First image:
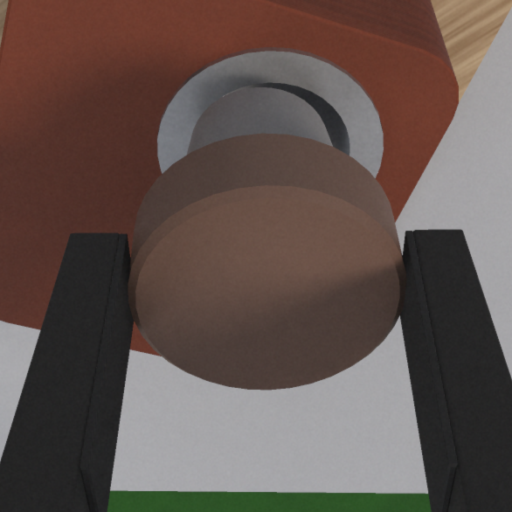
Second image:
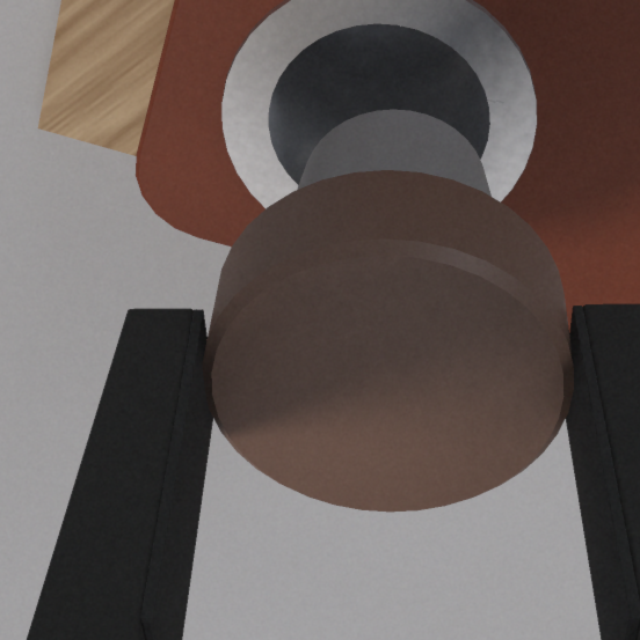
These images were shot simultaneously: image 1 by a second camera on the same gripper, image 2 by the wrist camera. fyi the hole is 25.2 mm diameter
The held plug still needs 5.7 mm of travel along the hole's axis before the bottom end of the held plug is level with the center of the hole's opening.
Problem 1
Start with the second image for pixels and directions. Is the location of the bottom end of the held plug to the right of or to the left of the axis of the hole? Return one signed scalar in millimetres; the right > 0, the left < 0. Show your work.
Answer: Leading end at (394, 189), hole at (379, 125)
Gap along the axis ≈ 5.7 mm
Pushed straight in, it lands at (394, 162)
Its miss has a component of 15.7 px to the right
Scale that way ≈ 8.71 px/mm
Offset = 15.7 / 8.71 = 1.8 mm
=> 1.8
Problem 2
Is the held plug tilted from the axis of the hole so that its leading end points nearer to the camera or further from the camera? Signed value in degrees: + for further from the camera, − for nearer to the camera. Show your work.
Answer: Leading end at (394, 189)
30 mm back along its center line: (388, 368)
If it were straight, that would be at (394, 368)
The difference has a component of 0.2 px further from the camera
At about 7.79 px/mm, that's 0.2 / 7.79 = 0.0 mm
Its back end leans asin(0.0 / 30) = 0° that way
=> 0
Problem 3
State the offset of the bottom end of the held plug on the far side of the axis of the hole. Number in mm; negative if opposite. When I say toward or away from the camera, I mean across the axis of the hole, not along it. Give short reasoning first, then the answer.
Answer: The second image: leading end at (394, 189), hole at (379, 125)
The first image: leading end at (259, 147), hole at (270, 152)
Let g be the gap along the axis, d the offset away from the second image's camera, and s the offset to the right in the second image
s ≈ 1.8 mm
In the second image it looks 7.1 mm out along the axis: 0.52 g + 0.85 d - 0.01 s = 7.1
In the first image it looks -0.8 mm out along the axis: 0.57 g - 0.82 d - 0.03 s = -0.8
Solving: g = 5.7 mm, d = 4.9 mm
=> 4.9
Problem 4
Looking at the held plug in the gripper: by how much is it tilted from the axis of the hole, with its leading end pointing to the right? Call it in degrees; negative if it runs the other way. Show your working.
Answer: Leading end at (394, 189)
30 mm back along its center line: (388, 368)
If it were straight, that would be at (394, 368)
The difference has a component of 6.4 px to the left
At about 10.57 px/mm, that's 6.4 / 10.57 = 0.6 mm
Its back end leans asin(0.6 / 30) = 1° that way, so its leading end points to the right
=> 1
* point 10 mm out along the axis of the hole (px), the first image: (271, 190)
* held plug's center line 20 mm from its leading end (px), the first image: (264, 232)
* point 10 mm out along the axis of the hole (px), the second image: (378, 174)
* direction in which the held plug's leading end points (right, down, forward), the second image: [0.03, -0.66, 0.75]
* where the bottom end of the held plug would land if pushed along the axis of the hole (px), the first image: (259, 126)
